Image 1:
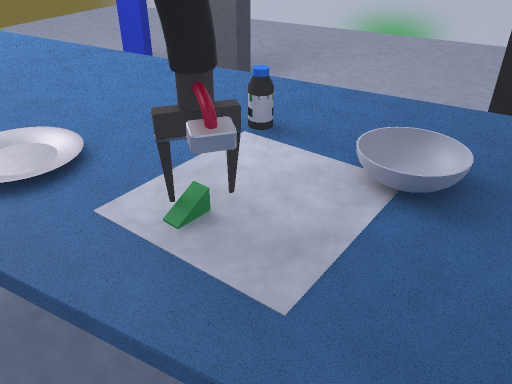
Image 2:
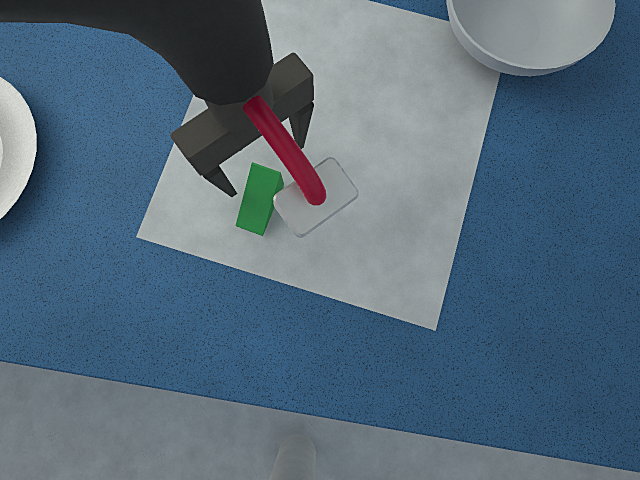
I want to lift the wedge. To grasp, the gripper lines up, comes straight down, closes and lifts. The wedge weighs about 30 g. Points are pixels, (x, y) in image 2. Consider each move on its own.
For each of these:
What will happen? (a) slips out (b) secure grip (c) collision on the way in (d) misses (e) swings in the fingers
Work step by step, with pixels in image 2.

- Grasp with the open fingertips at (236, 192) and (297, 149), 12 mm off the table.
Way in: clear.
The fingers overlap it by 23 mm from their tips.
They meet a corner or a slope.
That's too steep for friction to hold.
Answer: a

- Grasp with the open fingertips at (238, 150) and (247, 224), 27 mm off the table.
Way in: clear.
Between the pads: nothing. They close 3 mm to the side of it.
Answer: d
